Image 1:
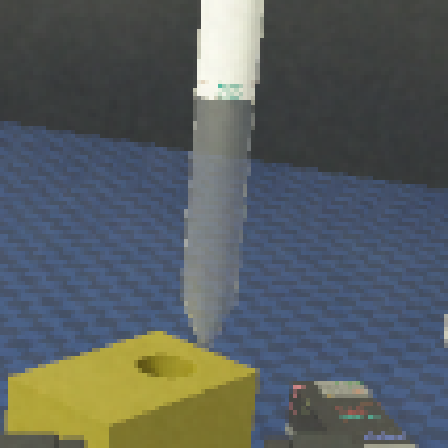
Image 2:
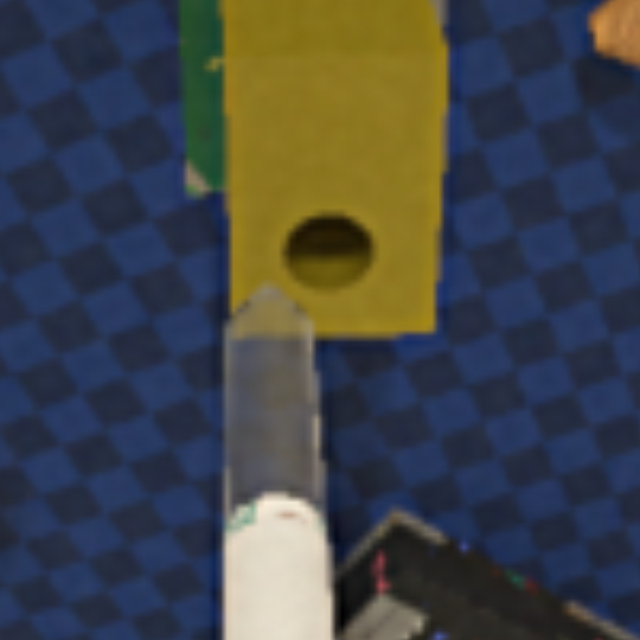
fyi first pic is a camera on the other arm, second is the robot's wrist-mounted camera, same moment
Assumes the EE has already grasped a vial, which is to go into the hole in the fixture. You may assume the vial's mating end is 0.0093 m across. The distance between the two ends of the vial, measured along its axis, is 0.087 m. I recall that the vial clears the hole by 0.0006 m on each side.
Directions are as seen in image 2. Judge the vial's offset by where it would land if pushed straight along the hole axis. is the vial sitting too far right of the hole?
no
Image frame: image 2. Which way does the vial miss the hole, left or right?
left
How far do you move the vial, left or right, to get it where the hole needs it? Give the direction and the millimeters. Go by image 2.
7 mm right
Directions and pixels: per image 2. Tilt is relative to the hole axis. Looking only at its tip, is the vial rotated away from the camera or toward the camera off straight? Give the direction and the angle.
Away from the camera, 3°
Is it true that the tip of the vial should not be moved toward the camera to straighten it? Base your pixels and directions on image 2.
No
